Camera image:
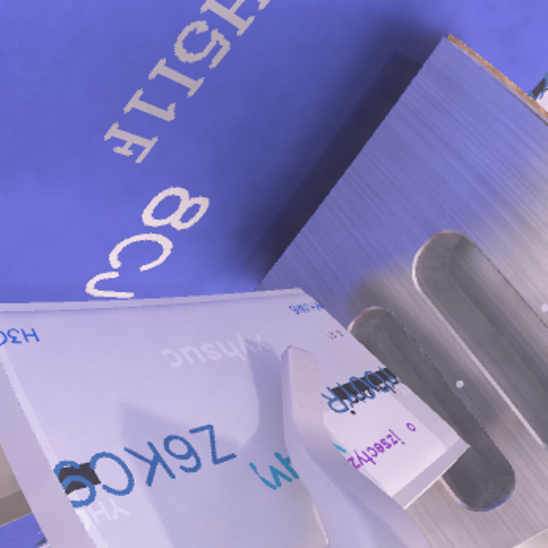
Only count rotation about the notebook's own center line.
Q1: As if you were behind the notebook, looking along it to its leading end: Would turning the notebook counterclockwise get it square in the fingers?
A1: no
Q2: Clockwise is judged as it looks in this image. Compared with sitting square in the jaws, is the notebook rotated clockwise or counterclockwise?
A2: counterclockwise
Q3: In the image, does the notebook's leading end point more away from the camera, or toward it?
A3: away
